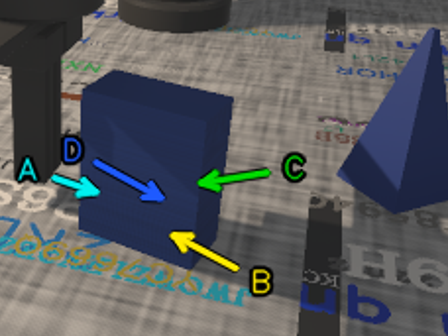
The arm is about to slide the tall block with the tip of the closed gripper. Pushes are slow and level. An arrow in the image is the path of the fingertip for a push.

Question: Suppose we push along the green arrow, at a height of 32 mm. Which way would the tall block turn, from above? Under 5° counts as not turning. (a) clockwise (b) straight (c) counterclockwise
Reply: a
